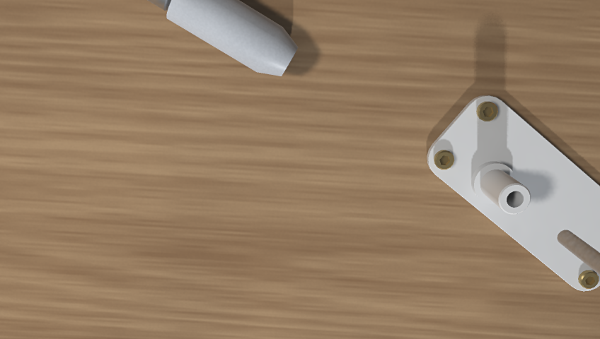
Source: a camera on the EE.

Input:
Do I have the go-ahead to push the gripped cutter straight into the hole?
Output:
Yes. It's lined up and straight, so guide it straight in.
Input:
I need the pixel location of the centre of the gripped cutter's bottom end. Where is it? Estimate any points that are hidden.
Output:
[564, 236]
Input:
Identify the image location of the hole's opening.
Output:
[515, 199]
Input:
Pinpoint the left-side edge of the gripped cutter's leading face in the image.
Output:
[556, 236]
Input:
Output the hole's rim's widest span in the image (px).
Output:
18 px
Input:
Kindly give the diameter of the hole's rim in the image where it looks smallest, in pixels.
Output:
16 px
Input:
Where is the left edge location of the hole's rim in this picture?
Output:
[506, 199]
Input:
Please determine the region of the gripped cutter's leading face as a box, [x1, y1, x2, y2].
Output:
[556, 229, 572, 243]
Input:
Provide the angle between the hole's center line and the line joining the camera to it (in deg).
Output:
27 degrees
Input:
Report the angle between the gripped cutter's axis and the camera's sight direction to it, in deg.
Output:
32 degrees
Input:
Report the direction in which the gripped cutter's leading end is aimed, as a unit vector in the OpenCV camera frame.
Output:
[0.00, -0.24, 0.97]
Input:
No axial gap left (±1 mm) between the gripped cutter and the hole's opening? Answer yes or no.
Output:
No
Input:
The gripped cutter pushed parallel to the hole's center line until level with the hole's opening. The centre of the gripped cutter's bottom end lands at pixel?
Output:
[515, 199]
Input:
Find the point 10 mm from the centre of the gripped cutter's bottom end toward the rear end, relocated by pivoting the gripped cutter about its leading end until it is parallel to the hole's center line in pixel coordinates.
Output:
[585, 252]
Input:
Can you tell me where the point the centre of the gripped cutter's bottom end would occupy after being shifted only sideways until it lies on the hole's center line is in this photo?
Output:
[563, 236]
